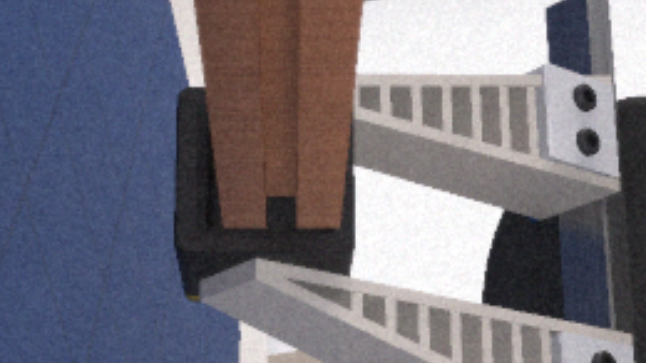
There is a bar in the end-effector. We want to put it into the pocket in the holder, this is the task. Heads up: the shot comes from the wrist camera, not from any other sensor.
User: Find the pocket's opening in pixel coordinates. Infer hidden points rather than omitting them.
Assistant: (265, 168)
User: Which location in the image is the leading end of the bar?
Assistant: (281, 172)
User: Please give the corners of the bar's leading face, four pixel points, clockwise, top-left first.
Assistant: (224, 119), (338, 119), (340, 227), (223, 227)
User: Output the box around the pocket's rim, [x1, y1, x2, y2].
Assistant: [205, 114, 323, 223]
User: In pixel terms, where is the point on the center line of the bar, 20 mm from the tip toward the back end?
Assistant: (280, 112)
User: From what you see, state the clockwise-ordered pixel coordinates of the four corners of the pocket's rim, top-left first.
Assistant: (207, 114), (322, 114), (323, 223), (205, 223)
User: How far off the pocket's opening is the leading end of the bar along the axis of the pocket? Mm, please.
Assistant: 12 mm
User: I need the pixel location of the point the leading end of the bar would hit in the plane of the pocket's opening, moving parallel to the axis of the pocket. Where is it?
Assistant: (281, 202)
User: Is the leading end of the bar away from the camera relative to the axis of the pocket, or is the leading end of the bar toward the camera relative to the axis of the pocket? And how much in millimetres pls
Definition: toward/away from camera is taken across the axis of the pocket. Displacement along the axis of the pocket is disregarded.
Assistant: 5 mm toward
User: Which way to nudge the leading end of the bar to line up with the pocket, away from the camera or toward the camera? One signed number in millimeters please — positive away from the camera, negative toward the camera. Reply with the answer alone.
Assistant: 5
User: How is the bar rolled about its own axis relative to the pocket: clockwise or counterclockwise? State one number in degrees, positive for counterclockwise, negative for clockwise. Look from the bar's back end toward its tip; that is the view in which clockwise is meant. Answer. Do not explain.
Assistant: 0
